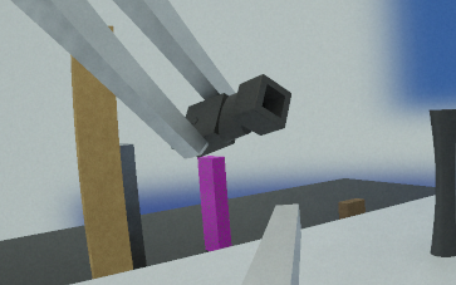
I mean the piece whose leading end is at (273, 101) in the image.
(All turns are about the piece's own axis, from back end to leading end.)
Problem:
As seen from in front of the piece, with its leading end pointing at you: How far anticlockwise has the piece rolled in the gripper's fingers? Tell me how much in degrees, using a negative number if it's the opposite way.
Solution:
21
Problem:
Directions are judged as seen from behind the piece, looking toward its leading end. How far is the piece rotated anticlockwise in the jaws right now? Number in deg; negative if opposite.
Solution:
-21
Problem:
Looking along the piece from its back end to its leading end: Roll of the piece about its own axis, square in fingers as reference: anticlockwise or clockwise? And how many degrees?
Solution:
clockwise, 21 deg
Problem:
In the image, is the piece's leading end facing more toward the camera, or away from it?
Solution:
toward
